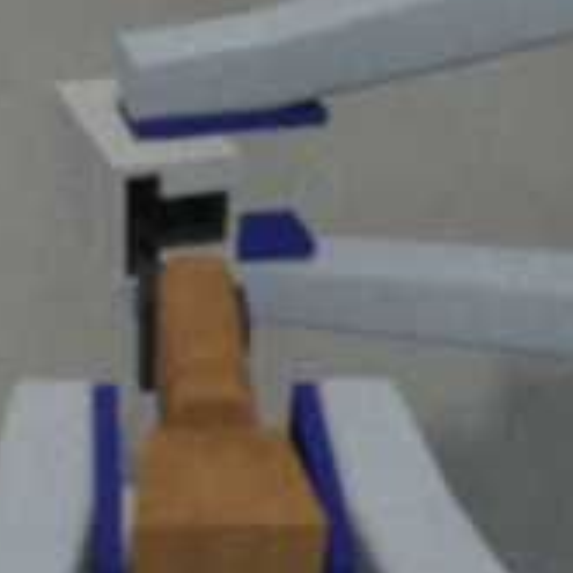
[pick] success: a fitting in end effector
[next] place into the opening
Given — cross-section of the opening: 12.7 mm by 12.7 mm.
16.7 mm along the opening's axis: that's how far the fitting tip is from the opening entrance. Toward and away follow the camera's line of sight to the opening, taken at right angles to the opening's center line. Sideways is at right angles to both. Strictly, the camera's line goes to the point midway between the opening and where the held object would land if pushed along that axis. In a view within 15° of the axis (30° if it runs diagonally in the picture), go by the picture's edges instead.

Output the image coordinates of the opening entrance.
[176, 222]
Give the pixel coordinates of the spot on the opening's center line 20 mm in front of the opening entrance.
[229, 291]
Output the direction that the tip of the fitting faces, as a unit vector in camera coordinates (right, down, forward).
[0.00, -0.60, 0.80]
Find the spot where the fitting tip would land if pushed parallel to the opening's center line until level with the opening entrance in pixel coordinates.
[148, 247]
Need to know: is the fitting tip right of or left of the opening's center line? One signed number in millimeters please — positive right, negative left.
-4.8
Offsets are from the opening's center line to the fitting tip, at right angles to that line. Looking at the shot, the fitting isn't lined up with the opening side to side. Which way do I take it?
Right
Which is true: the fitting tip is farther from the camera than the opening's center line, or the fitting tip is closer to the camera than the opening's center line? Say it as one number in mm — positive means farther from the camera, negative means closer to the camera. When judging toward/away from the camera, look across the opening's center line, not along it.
0.5
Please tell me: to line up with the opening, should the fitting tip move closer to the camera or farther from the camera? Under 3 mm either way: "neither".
neither
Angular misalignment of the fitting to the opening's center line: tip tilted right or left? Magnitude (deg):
14.1° right
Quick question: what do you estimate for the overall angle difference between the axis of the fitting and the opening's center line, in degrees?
15.0
